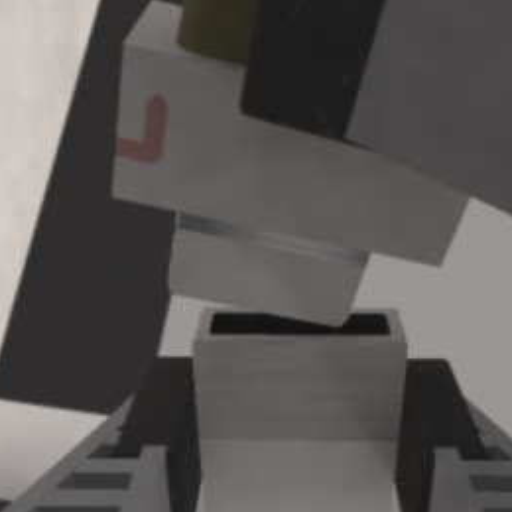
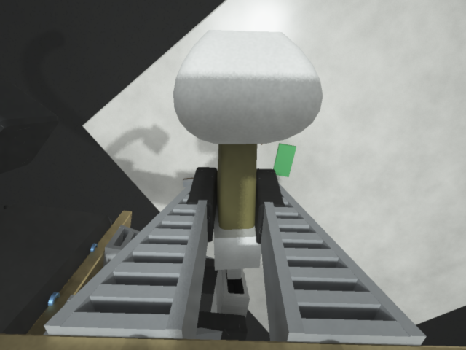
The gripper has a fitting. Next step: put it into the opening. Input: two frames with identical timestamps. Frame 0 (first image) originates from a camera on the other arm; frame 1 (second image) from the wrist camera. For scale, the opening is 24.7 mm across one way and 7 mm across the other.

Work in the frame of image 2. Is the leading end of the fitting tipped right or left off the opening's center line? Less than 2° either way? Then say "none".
Right
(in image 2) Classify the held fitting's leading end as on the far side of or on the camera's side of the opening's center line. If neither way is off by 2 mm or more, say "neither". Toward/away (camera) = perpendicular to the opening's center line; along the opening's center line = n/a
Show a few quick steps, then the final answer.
Image 2: leading end at [232, 259], opening at [233, 274]
Image 1: leading end at [258, 298], opening at [299, 323]
Let g be the gap along the axis, d the offset away from image 2's camera, and s the offset to the right in image 2
s ≈ -2.0 mm
In image 2 it looks 6.5 mm out along the axis: 0.81 g + 0.58 d + 0.01 s = 6.5
In image 1 it looks -5.7 mm across the axis (right is positive): -0.98 d + 0.19 s = -5.7
Solving: g = 4.2 mm, d = 5.4 mm
So: Far side
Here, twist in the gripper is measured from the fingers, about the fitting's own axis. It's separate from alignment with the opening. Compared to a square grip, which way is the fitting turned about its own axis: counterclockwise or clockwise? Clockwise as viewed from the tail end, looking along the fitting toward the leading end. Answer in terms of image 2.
Counterclockwise
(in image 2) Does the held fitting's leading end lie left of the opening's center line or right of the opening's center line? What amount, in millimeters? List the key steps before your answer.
Leading end at [232, 259], opening at [233, 274]
Gap along the axis ≈ 4.2 mm
Pushed straight in, it lands at [230, 266]
Its miss has a component of 4.3 px left
Scale that way ≈ 2.14 px/mm
Offset = 4.3 / 2.14 = 2.0 mm
So: Left, 2.0 mm
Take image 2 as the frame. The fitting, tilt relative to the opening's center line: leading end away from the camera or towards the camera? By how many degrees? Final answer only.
Away, 15°
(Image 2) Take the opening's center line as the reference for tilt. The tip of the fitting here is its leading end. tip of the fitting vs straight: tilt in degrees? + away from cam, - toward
+15°
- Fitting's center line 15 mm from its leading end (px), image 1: [283, 197]
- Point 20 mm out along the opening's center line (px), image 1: [301, 179]
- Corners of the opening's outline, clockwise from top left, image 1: [213, 311], [386, 313], [392, 336], [207, 334]
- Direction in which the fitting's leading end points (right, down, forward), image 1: [-0.24, 0.74, 0.63]
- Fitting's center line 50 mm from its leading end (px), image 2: [235, 164]
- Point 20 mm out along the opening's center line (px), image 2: [241, 235]
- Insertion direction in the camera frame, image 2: [-0.16, 0.95, 0.26]
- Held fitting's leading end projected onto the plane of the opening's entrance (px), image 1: [258, 326]
